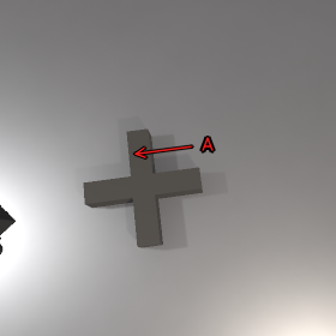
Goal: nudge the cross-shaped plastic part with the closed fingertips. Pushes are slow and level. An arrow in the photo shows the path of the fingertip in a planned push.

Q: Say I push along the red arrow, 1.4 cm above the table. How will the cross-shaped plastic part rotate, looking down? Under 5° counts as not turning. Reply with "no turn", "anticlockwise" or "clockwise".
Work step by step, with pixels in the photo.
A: The push goes from [191, 146] to [135, 153].
In the photo, it goes mostly left.
The center of mass is at [144, 187].
The push's line passes above the center of mass.
Pushing left, above the center of mass, turns it counterclockwise.
Answer: anticlockwise
